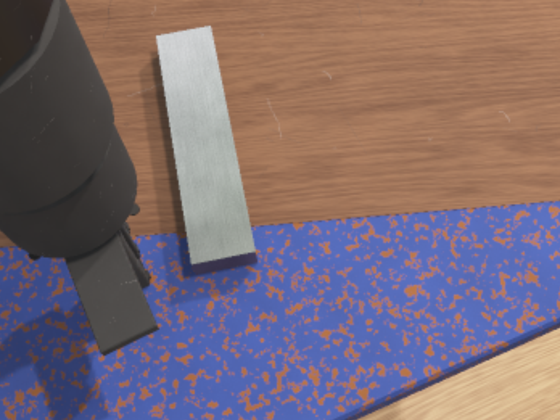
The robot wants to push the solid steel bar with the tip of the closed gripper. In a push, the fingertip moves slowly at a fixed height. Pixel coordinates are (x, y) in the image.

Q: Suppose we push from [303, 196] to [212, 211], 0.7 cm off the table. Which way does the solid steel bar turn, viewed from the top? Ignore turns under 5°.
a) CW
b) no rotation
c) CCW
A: a
